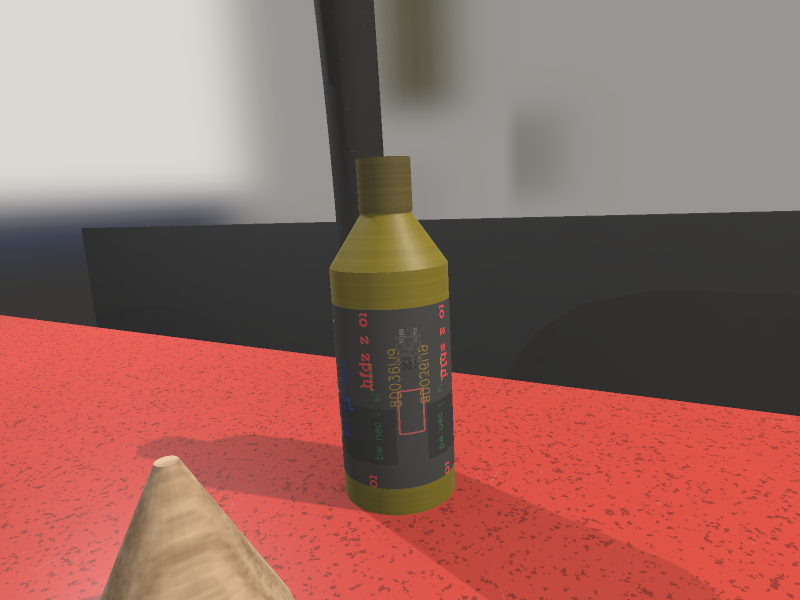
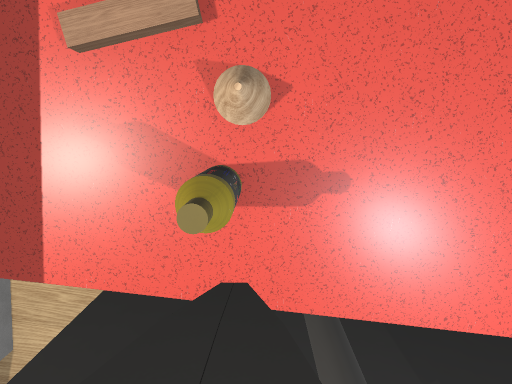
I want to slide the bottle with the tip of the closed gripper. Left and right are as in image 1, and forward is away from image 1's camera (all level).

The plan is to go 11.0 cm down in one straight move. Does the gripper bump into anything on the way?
No
